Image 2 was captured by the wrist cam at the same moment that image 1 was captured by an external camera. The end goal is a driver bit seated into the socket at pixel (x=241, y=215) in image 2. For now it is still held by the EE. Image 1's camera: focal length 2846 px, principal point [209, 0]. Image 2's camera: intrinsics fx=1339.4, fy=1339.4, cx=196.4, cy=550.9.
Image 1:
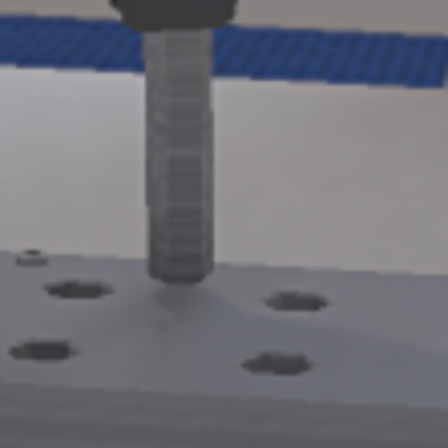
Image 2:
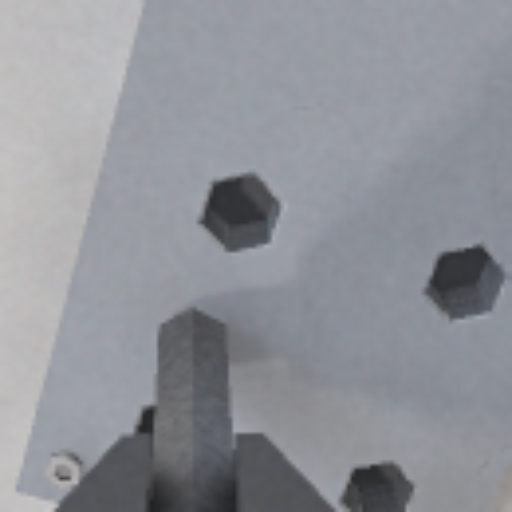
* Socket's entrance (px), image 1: [295, 301]
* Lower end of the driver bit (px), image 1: [180, 276]
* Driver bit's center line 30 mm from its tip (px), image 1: [178, 66]
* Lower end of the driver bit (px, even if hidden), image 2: [192, 341]
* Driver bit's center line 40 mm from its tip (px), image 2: [193, 502]
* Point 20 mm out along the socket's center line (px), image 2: [241, 266]
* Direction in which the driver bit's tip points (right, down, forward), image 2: [-0.01, -0.53, 0.85]
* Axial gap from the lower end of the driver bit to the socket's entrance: 2.3 mm
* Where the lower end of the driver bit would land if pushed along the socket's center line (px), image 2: [192, 334]
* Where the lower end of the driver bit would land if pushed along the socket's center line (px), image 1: [180, 292]
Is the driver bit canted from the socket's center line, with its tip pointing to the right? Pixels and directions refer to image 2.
No
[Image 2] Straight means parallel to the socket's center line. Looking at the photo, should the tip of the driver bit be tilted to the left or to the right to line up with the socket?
To the right.
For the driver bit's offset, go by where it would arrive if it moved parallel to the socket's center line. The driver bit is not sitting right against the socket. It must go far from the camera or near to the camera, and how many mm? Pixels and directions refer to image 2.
Near to the camera, by 15.4 mm.
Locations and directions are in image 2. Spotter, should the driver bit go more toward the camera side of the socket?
Yes
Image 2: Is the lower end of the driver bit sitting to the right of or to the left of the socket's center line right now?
Left
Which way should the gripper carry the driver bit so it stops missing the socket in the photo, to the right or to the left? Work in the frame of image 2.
It should carry it to the right.
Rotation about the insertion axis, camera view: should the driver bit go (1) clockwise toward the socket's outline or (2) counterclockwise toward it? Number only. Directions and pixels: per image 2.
1
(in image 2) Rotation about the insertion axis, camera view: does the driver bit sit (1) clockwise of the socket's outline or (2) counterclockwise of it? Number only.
2
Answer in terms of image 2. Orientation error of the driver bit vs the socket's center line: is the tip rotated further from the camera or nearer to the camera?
Nearer
